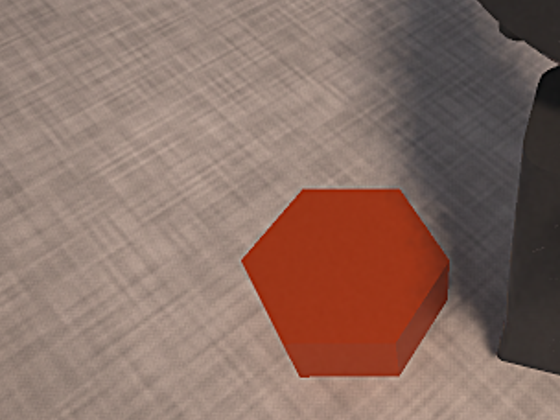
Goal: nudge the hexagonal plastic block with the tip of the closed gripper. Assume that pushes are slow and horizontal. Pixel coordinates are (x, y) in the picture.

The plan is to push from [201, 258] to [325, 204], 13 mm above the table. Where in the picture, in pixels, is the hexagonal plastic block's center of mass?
[350, 281]

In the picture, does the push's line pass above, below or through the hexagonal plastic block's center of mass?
Above it

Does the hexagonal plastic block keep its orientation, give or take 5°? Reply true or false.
false
